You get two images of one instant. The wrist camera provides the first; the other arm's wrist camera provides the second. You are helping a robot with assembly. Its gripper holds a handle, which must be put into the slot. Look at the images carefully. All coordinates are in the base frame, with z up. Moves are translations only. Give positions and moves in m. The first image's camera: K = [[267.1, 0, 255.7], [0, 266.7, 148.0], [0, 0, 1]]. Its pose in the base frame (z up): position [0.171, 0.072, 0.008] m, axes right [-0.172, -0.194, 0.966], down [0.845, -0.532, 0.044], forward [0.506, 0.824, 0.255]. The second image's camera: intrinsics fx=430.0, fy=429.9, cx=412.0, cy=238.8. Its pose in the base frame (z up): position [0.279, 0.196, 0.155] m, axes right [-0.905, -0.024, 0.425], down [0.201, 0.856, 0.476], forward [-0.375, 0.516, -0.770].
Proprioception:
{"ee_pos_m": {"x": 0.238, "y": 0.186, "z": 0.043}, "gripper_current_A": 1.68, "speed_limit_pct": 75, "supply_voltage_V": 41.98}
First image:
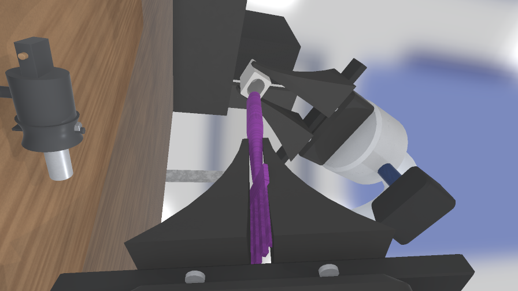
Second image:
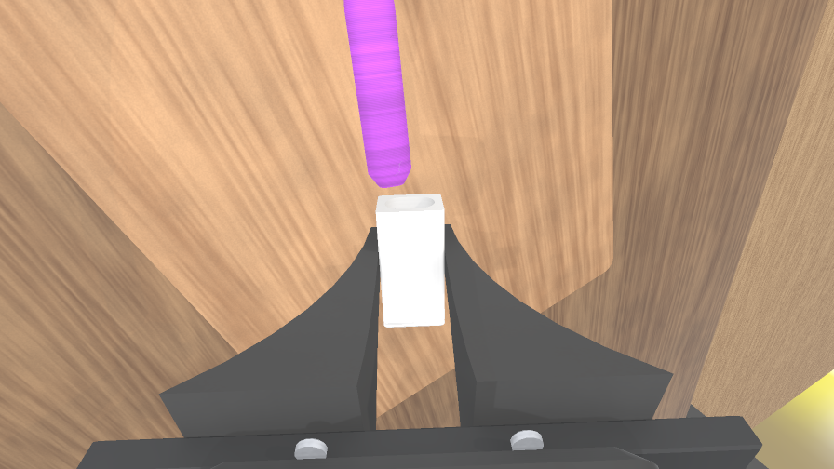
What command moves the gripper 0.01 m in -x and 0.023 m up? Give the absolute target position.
{"x": 0.228, "y": 0.186, "z": 0.066}

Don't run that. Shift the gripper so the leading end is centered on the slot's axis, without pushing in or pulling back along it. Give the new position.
{"x": 0.233, "y": 0.186, "z": 0.044}
